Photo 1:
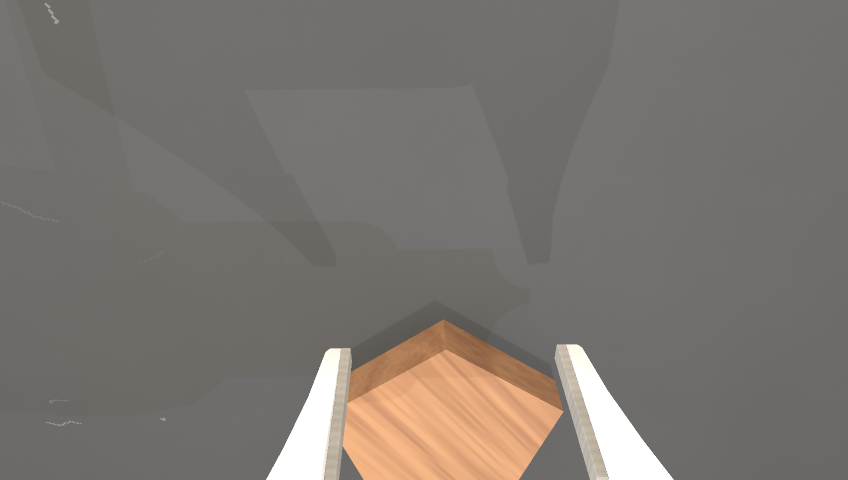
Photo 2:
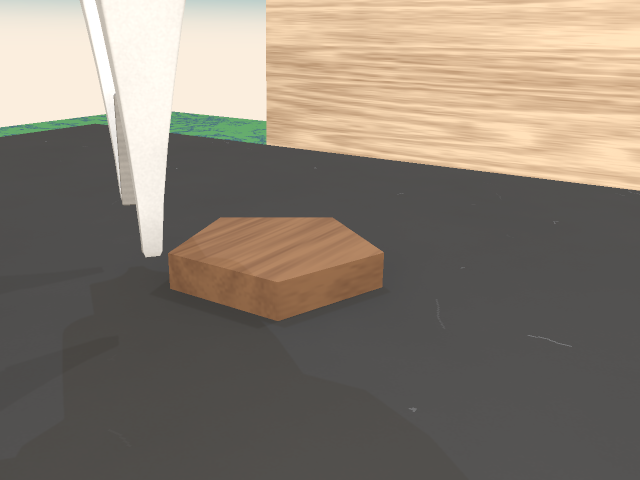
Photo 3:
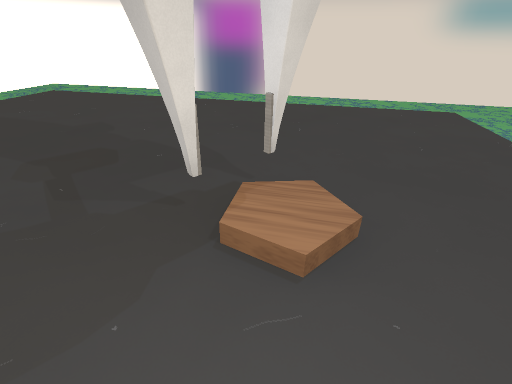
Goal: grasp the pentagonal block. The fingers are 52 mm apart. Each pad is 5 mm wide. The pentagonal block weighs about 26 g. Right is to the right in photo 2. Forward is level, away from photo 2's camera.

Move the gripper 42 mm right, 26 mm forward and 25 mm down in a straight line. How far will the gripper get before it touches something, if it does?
About 25 mm
